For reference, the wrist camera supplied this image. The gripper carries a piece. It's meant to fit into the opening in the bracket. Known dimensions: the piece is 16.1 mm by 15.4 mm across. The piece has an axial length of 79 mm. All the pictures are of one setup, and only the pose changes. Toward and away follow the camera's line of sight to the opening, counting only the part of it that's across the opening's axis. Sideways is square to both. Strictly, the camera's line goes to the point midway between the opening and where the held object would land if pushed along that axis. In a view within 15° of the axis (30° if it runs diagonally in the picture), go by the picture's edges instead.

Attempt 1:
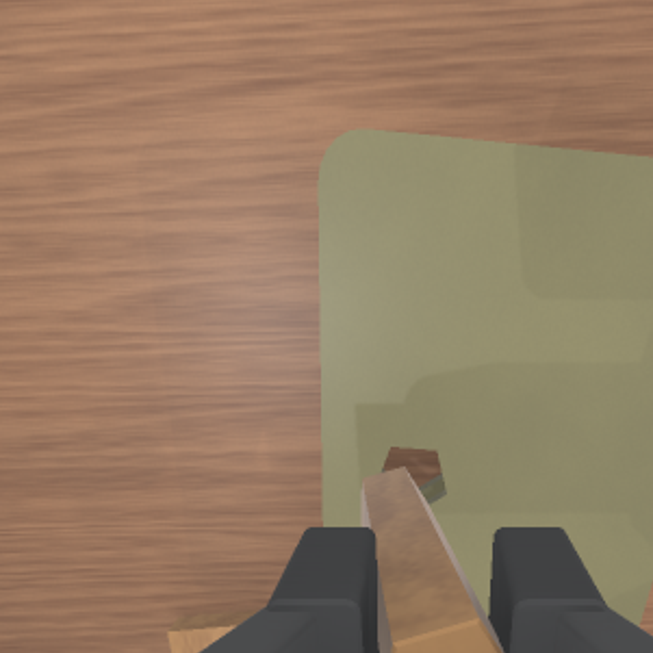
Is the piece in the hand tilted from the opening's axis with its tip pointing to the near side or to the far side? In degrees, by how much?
Far side, 4.0 degrees
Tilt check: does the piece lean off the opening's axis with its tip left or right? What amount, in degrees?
Left, 7.6 degrees
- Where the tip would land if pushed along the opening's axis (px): (394, 478)

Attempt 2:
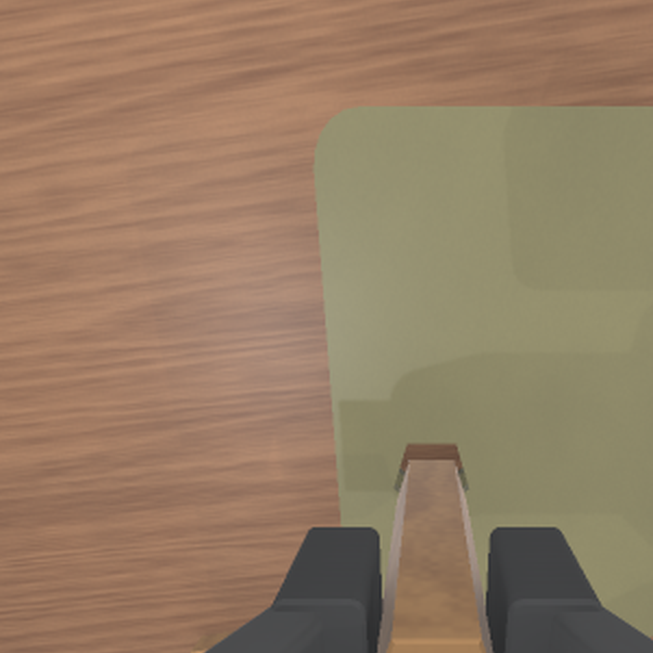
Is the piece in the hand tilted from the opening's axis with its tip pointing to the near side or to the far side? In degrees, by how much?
0.0 degrees
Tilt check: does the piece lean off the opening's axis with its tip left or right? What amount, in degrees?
0.0 degrees
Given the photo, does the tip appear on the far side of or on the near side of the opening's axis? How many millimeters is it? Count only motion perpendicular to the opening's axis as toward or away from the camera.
0.0 mm
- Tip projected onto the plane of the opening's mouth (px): (431, 476)

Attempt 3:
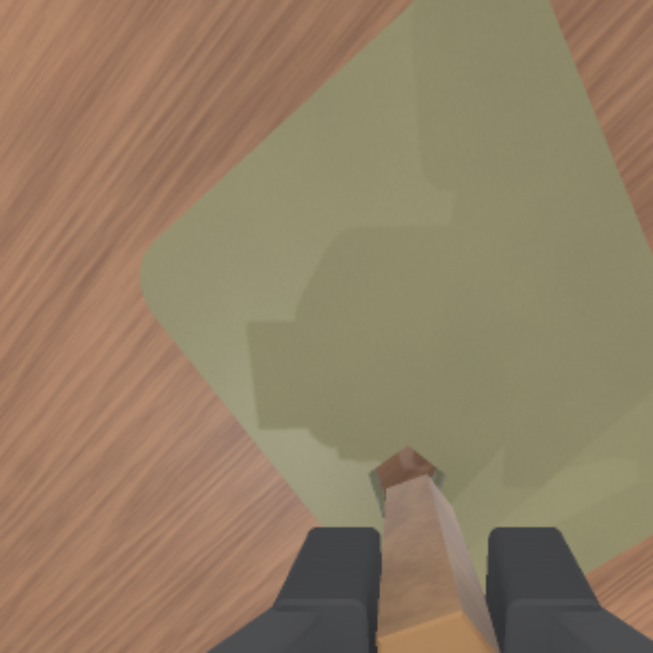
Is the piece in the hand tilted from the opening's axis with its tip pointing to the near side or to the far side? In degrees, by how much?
Far side, 2.8 degrees
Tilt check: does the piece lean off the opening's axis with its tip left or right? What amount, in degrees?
Left, 0.3 degrees
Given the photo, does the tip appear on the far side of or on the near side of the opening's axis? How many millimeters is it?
Far side, 3.1 mm
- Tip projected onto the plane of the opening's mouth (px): (415, 499)

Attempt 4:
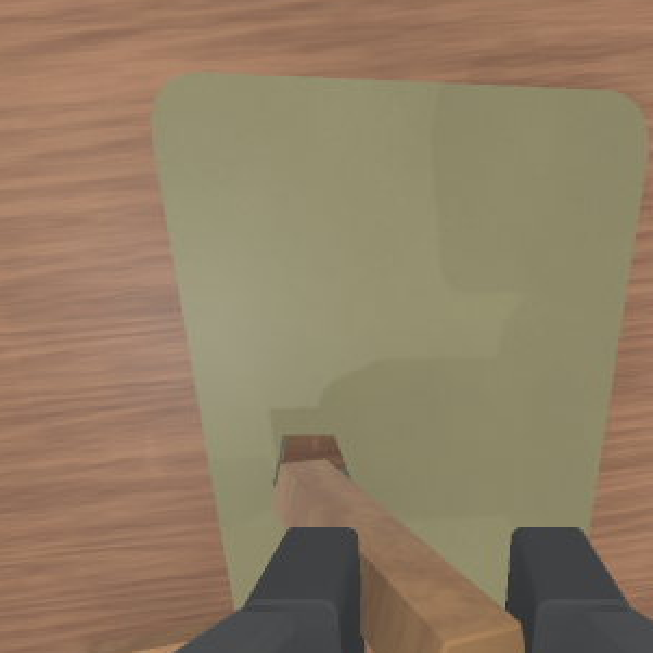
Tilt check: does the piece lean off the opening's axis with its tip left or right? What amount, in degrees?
Left, 18.5 degrees
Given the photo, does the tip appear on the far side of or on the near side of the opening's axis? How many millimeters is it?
Far side, 2.2 mm
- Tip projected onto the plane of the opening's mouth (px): (309, 479)

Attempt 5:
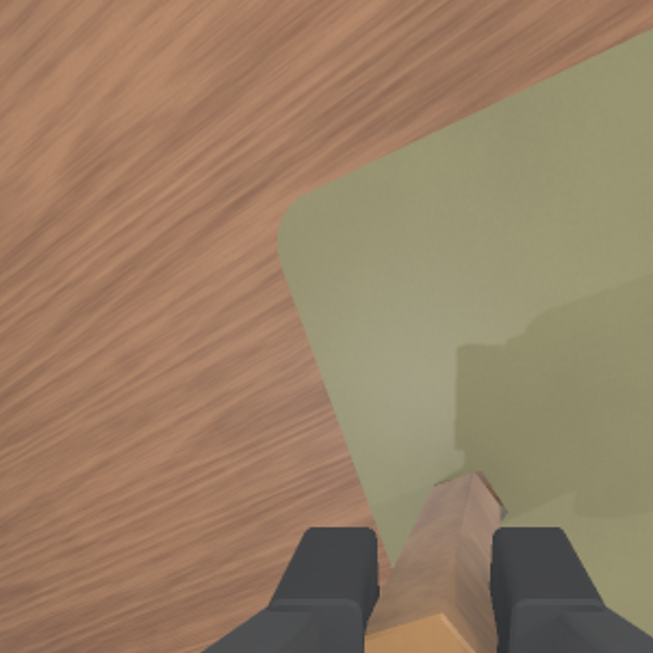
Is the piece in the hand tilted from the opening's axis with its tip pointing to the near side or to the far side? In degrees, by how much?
Far side, 5.0 degrees
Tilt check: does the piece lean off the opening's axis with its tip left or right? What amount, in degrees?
Left, 2.9 degrees
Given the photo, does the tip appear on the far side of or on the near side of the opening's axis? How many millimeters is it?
Near side, 1.4 mm
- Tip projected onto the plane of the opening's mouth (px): (465, 503)

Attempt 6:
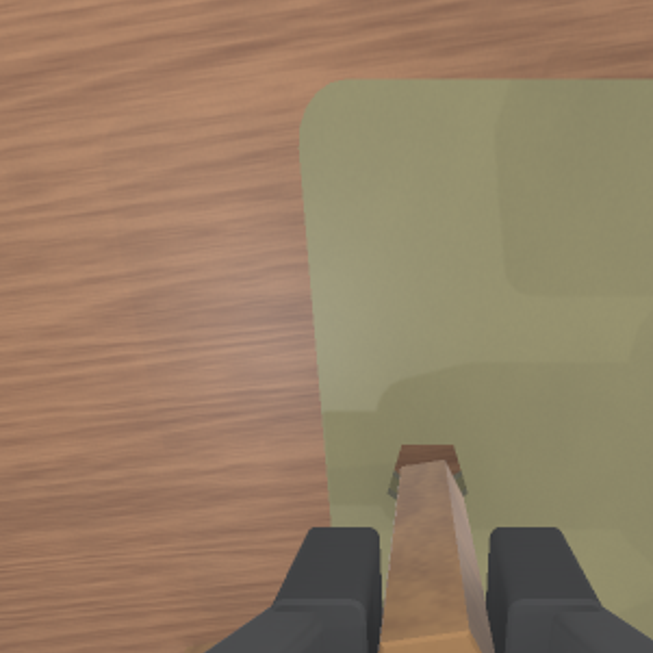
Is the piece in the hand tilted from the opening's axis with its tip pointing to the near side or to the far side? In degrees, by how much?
Far side, 0.8 degrees
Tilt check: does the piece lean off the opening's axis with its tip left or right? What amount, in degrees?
Left, 0.5 degrees
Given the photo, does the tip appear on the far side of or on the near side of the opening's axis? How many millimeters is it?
Far side, 2.5 mm
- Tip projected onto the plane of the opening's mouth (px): (427, 491)

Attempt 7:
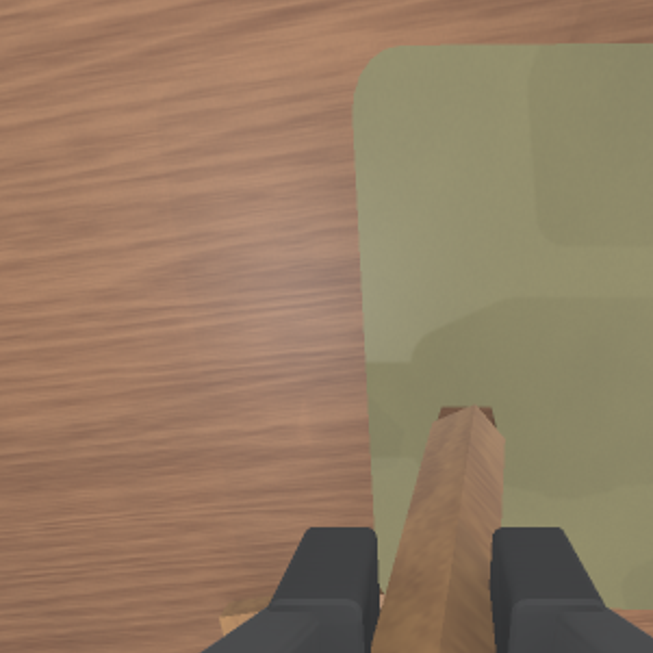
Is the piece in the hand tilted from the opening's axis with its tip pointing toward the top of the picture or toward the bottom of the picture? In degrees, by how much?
Up, 8.6 degrees
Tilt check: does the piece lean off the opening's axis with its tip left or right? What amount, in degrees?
Right, 5.0 degrees
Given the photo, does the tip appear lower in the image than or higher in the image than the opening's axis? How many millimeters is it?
Higher, 3.7 mm
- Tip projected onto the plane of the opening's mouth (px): (464, 425)

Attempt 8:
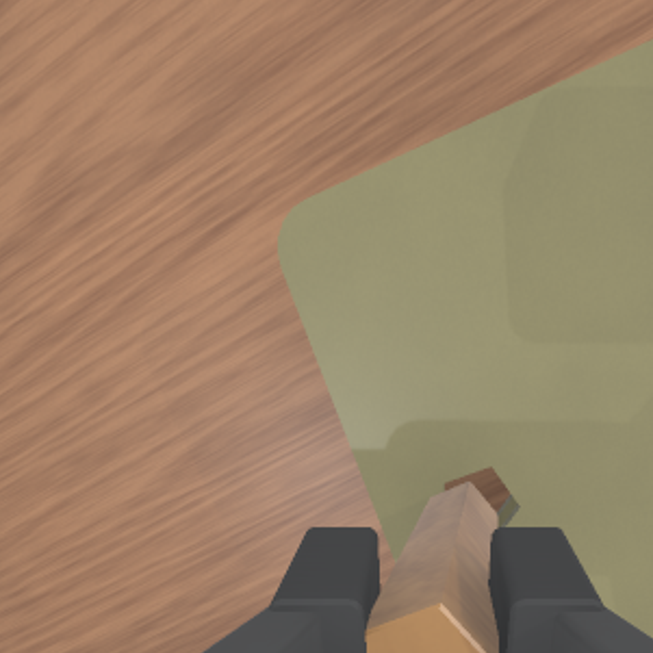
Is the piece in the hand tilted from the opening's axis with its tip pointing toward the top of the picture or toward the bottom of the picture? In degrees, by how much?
Up, 1.6 degrees
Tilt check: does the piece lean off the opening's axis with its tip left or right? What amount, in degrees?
Right, 3.6 degrees
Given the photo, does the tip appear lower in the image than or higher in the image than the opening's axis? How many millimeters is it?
Lower, 1.8 mm
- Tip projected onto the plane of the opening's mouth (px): (461, 515)
